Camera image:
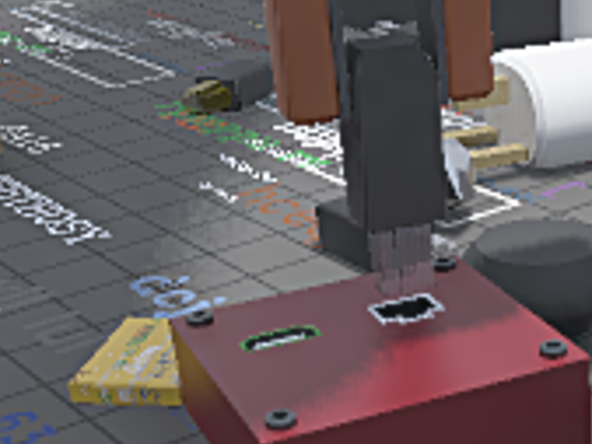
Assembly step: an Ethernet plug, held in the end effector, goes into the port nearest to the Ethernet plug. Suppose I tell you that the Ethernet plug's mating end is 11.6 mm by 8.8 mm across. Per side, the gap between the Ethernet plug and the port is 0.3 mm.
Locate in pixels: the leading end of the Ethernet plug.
(404, 285)

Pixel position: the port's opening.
(405, 308)

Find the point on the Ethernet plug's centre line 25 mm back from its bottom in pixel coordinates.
(393, 170)

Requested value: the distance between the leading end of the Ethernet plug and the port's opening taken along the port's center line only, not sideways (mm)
5.7

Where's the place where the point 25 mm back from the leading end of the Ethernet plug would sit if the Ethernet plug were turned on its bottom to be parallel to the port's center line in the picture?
(394, 170)

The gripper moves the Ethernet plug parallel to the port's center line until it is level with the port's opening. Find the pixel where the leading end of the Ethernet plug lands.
(407, 309)

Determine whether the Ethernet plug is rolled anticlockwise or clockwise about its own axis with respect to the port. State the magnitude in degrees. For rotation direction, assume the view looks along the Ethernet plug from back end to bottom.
Can't tell exactly from this view: somewhere between 28.0 degrees clockwise and 3.0 degrees anticlockwise. A closer look or another angle would help.
